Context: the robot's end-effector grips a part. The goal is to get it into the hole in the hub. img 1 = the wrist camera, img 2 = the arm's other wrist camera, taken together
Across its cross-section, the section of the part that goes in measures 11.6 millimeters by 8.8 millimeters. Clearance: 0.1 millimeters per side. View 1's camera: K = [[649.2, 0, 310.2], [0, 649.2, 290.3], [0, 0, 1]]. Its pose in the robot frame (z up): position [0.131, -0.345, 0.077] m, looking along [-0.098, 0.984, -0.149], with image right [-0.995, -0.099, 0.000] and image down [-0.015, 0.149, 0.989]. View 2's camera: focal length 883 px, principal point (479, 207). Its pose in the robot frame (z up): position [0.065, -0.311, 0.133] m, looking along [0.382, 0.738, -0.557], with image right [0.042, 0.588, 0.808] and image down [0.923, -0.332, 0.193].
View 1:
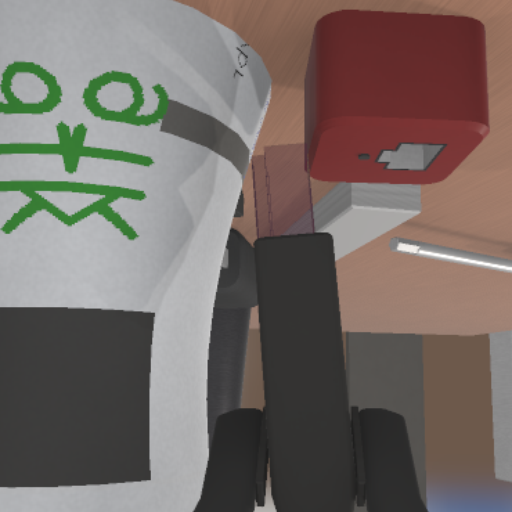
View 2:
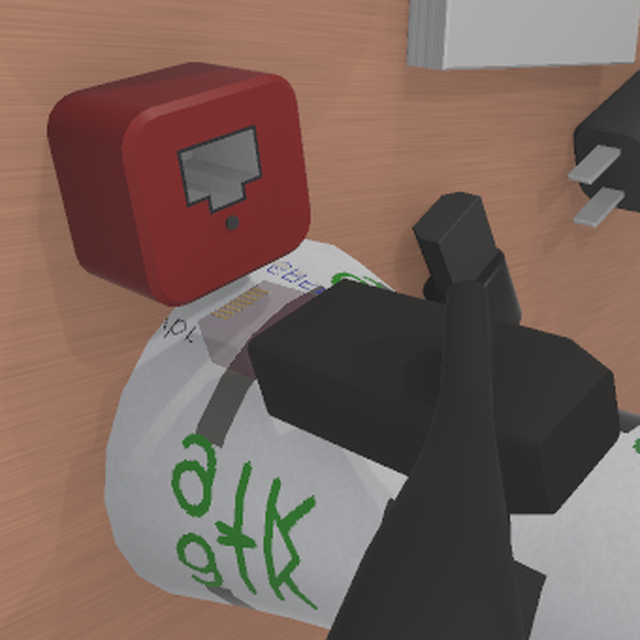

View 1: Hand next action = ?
Tilt the part's tail end 5 degrees to the left, pivoting on its tip. Twist it 6 degrees clockwise, as seen from its tail end. Shift the part 21 mm to the right and 7 mm away from the viewer. Then push it straight in.
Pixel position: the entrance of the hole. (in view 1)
(413, 157)
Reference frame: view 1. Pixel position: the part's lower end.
(286, 158)
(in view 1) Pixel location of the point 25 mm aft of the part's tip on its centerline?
(299, 311)
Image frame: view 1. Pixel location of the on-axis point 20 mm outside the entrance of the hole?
(416, 273)
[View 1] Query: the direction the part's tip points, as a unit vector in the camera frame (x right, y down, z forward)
[-0.09, -0.98, 0.19]
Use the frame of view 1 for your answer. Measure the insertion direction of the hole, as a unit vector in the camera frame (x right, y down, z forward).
[0.00, -0.99, 0.15]
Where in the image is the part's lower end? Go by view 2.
(237, 319)
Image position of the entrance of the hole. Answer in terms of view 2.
(221, 164)
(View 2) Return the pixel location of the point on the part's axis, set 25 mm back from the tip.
(361, 363)
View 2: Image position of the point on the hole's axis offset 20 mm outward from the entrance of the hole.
(328, 192)
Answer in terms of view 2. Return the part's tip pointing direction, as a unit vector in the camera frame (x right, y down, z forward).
[-0.77, -0.13, 0.62]
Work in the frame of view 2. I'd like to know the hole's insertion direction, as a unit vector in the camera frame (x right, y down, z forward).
[-0.81, -0.19, 0.56]
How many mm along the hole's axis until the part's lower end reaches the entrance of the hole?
2 mm
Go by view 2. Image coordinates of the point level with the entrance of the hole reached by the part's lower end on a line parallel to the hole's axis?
(227, 316)
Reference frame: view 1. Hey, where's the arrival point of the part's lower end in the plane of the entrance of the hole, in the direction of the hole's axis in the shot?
(286, 145)
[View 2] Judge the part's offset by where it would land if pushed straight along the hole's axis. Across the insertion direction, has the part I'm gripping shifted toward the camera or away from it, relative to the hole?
It has shifted away from the camera.
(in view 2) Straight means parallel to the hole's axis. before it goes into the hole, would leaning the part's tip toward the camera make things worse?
no
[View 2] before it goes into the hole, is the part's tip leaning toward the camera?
no
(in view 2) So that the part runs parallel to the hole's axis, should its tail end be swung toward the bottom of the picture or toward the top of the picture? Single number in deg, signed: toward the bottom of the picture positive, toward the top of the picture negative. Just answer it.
2
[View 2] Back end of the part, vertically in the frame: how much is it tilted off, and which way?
2°, up
